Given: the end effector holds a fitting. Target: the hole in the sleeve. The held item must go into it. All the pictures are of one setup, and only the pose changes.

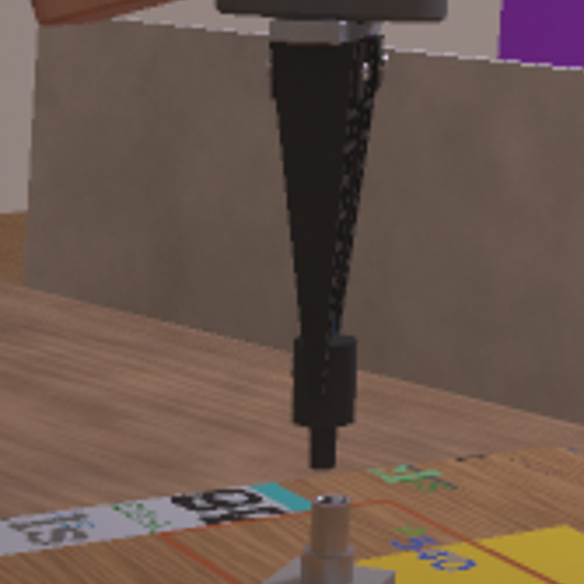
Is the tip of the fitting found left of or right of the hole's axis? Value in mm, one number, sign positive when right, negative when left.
-4

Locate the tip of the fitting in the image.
[322, 467]

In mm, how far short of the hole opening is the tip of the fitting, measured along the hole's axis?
11 mm

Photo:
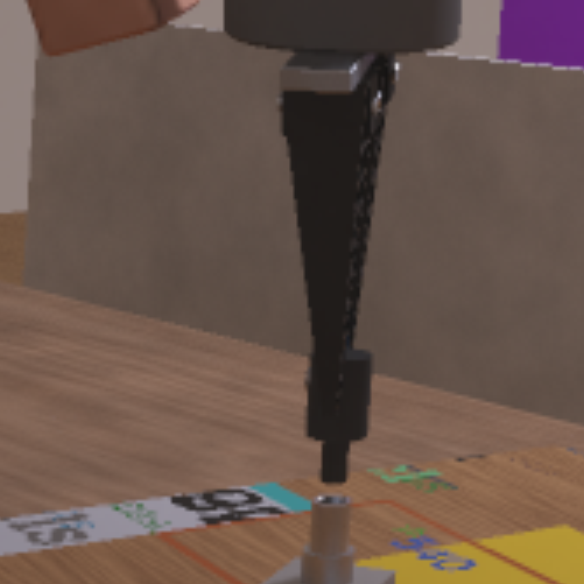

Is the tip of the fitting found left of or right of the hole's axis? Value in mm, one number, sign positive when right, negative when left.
0

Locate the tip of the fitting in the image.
[333, 480]

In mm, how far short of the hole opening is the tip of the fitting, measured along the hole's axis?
6 mm

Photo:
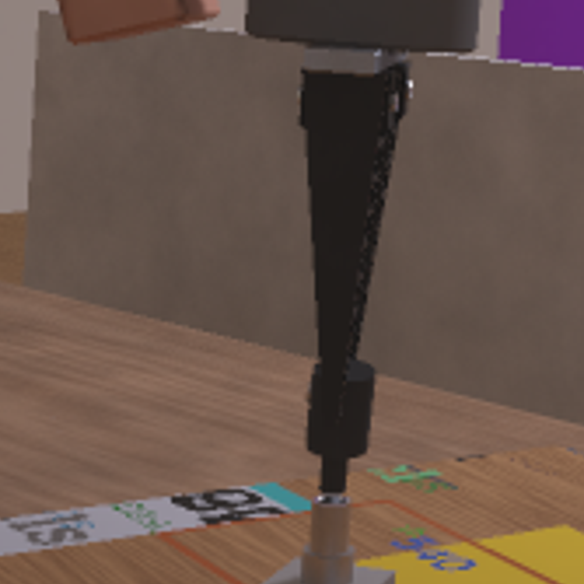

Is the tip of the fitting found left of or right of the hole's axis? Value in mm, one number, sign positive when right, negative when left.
0

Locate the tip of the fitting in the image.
[332, 489]

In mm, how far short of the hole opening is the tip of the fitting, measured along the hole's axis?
4 mm

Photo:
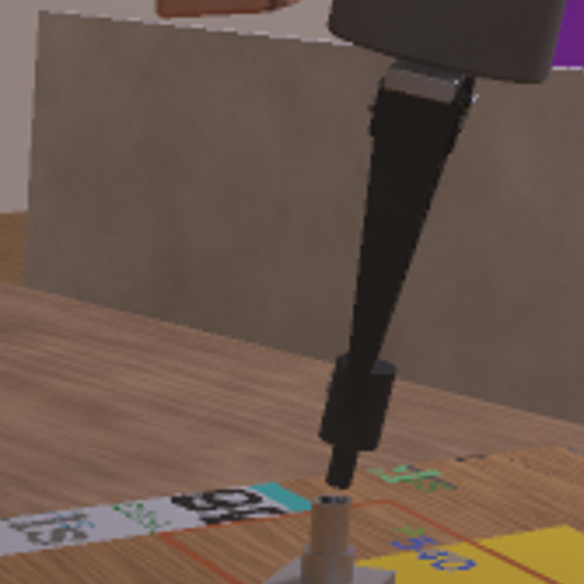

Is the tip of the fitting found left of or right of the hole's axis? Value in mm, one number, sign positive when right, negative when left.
1

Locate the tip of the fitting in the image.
[337, 484]

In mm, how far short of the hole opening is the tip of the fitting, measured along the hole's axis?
3 mm

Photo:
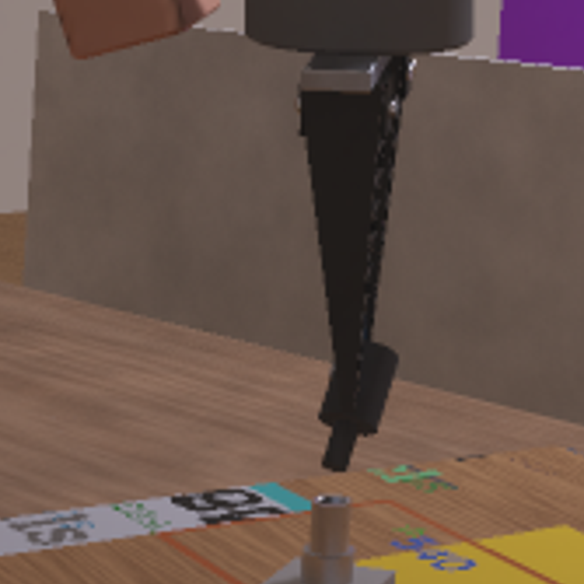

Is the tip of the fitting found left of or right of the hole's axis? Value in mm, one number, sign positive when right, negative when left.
0

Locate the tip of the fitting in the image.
[333, 467]

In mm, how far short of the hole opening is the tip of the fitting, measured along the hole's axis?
9 mm

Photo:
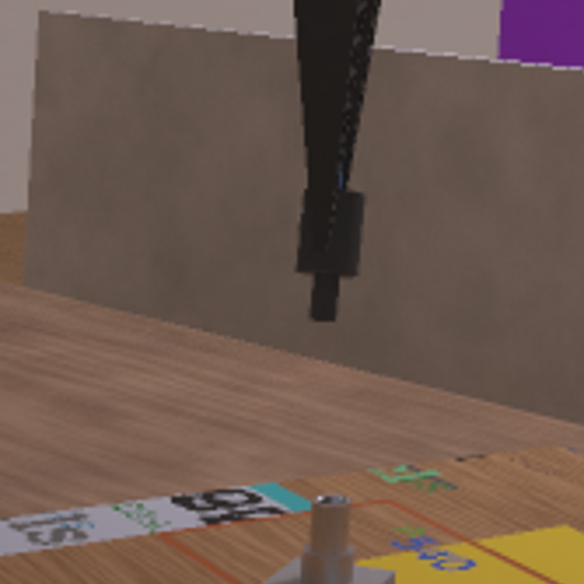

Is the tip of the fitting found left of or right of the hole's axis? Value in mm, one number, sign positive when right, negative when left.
-7

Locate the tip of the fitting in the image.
[322, 320]

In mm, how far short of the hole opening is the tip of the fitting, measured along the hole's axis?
55 mm

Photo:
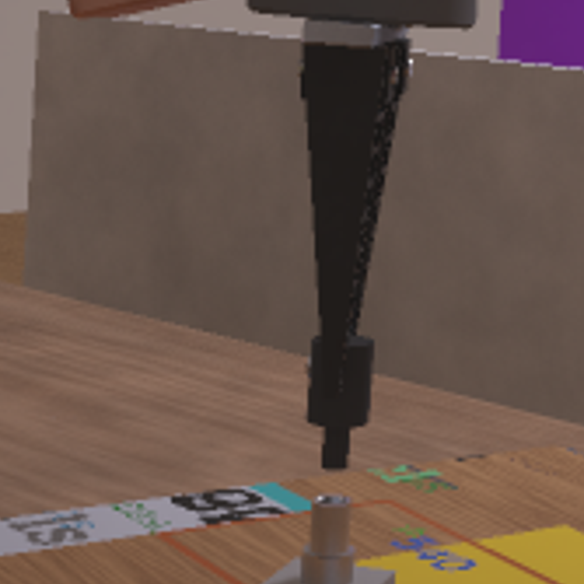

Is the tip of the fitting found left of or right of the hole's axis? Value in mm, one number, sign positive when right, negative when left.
0

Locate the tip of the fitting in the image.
[334, 467]

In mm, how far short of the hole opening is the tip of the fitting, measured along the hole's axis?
10 mm

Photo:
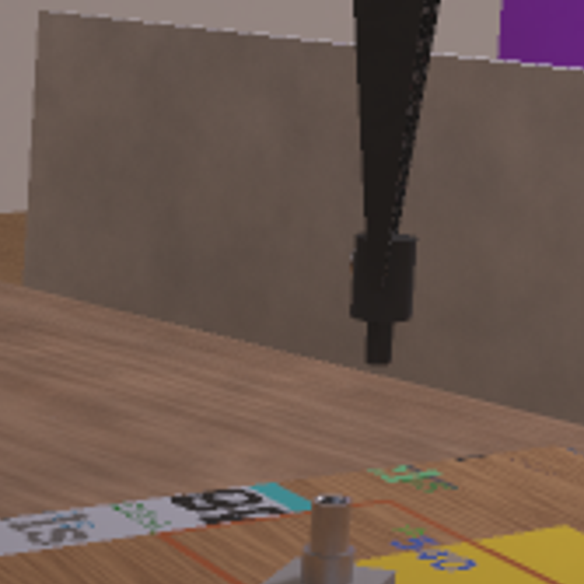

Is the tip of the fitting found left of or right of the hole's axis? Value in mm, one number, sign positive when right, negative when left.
11

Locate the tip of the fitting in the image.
[377, 362]

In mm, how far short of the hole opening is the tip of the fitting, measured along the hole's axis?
42 mm
